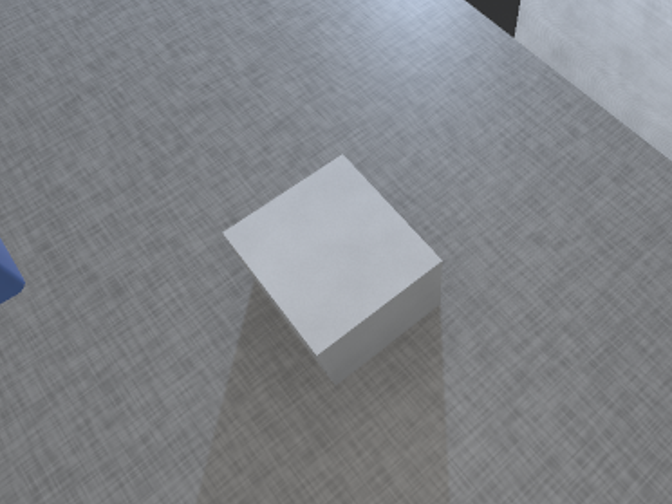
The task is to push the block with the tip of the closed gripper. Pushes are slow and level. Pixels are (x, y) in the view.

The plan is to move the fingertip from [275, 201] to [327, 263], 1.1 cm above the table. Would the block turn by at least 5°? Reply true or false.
false
